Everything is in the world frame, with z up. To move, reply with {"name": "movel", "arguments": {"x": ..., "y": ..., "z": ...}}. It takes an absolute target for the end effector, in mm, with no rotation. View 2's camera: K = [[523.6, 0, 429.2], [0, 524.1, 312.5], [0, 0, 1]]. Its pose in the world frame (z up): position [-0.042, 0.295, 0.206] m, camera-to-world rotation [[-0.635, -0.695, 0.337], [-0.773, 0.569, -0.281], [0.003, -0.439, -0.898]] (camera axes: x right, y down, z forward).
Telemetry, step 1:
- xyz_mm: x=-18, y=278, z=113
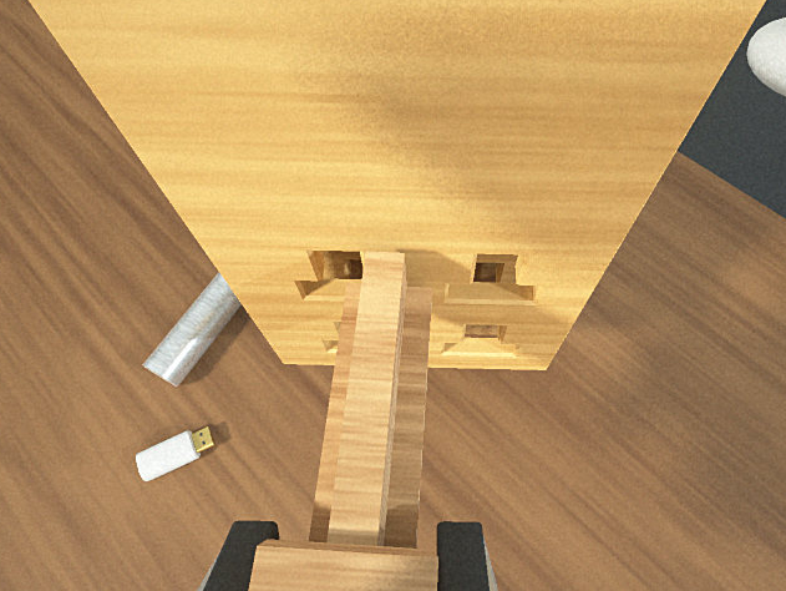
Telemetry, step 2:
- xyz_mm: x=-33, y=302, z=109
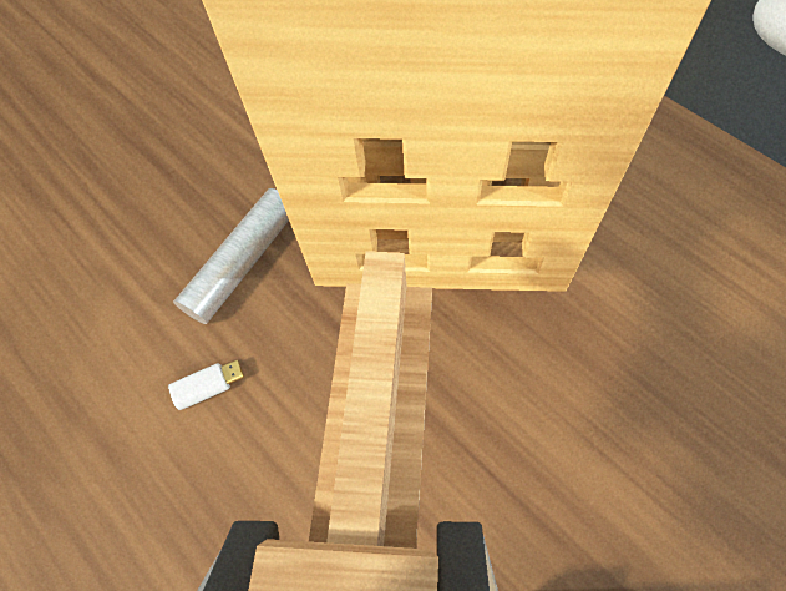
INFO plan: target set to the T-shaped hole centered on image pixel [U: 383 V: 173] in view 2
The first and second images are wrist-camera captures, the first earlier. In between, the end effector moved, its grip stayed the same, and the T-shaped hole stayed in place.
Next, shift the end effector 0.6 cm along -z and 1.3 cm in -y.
{"name": "movel", "arguments": {"x": -33, "y": 289, "z": 103}}
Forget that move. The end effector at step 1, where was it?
x=-18, y=278, z=113
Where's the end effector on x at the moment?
-33 mm
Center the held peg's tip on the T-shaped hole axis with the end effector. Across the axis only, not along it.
{"name": "movel", "arguments": {"x": -31, "y": 304, "z": 105}}
